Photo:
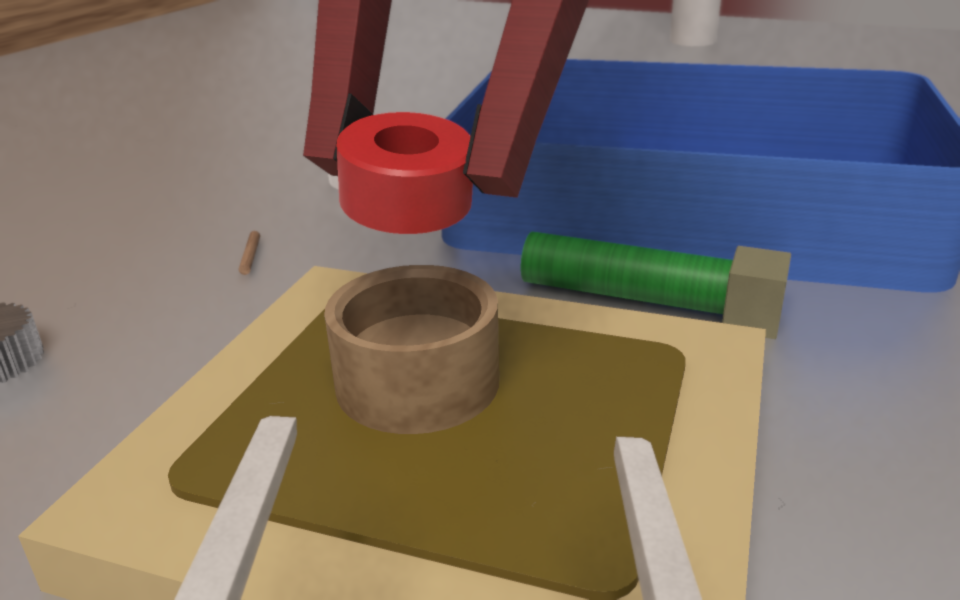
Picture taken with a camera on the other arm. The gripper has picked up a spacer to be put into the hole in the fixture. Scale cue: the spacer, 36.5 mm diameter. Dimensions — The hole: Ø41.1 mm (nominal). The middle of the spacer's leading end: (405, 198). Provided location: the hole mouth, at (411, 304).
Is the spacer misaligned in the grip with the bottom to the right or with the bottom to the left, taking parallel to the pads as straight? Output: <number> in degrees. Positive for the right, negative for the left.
-7
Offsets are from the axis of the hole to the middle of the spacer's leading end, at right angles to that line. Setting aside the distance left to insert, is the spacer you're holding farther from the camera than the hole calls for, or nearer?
Farther
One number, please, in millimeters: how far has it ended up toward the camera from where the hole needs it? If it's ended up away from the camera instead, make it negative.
-1.4 mm
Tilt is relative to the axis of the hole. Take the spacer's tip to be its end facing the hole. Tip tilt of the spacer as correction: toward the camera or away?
As correction, the tip should be tilted 8° toward the camera.
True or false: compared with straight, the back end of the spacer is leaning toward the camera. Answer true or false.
true
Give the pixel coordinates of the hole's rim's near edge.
(414, 341)
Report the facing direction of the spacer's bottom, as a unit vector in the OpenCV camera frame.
[-0.06, 0.80, 0.60]
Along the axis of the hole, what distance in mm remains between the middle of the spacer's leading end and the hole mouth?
32.8 mm
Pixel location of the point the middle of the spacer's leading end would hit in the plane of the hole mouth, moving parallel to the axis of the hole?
(413, 301)
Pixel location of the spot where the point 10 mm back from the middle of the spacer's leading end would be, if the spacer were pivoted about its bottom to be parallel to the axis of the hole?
(403, 164)
